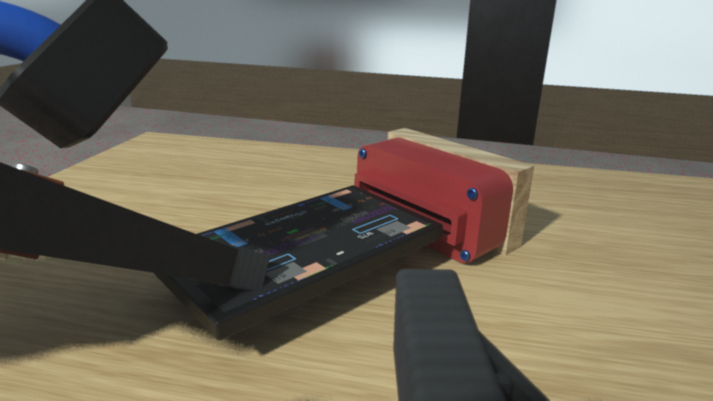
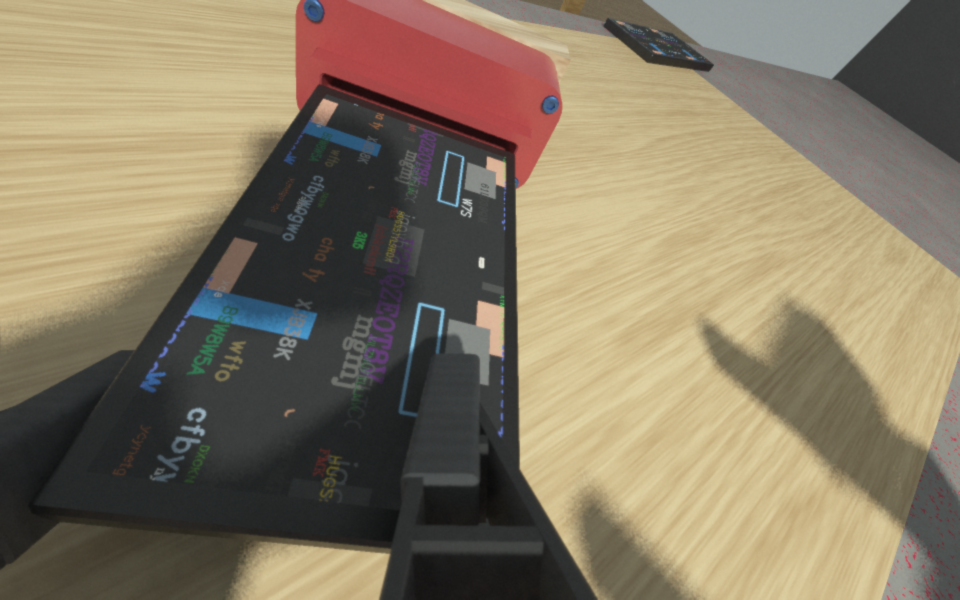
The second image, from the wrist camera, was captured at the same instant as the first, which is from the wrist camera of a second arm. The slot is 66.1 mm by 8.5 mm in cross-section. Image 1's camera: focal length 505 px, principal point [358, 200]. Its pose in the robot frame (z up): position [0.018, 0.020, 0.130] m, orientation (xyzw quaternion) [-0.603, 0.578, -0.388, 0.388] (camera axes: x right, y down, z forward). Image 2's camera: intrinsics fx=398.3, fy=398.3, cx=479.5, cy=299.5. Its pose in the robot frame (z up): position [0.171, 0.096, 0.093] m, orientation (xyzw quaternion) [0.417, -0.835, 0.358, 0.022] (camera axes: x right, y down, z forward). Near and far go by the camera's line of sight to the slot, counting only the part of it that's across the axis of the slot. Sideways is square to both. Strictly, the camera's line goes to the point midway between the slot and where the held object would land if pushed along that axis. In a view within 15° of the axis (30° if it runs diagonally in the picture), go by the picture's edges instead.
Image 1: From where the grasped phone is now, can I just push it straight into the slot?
Yes. It's lined up and straight, so slide it straight in.

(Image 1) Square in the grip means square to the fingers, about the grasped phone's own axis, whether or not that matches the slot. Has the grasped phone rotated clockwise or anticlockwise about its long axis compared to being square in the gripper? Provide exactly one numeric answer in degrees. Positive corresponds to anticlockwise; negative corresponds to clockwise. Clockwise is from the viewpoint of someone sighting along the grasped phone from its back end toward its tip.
-19
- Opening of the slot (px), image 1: [400, 206]
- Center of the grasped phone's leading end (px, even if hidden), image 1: [394, 209]
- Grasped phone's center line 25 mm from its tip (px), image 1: [358, 222]
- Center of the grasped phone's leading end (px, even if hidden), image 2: [420, 130]
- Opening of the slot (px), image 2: [422, 123]
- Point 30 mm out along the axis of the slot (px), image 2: [408, 175]
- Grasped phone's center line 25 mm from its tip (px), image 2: [408, 174]
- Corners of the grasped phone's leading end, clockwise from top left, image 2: [320, 85], [513, 154], [506, 169], [319, 104]
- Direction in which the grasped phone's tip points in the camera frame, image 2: [0.05, -0.78, 0.63]
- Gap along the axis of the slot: 4.5 mm
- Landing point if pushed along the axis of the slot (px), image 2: [422, 123]
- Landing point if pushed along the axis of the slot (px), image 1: [400, 207]

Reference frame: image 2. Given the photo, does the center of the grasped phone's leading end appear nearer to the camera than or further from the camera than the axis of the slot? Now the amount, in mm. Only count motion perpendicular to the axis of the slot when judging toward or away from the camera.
0.3 mm further
